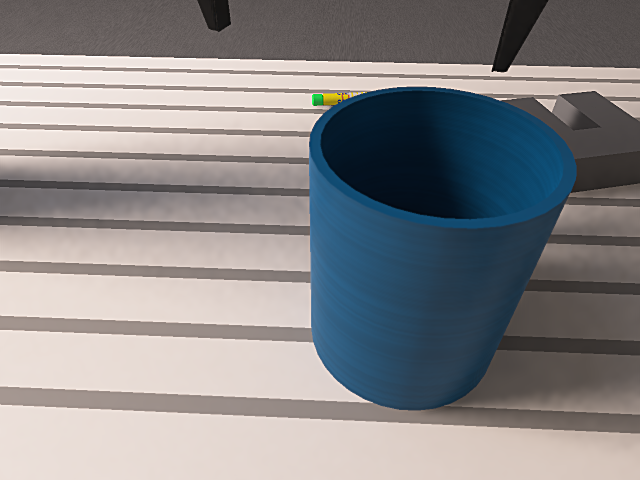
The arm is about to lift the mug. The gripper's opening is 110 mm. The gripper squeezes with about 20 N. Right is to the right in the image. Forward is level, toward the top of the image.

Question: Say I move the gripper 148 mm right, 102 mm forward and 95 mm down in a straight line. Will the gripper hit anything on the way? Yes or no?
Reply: Yes
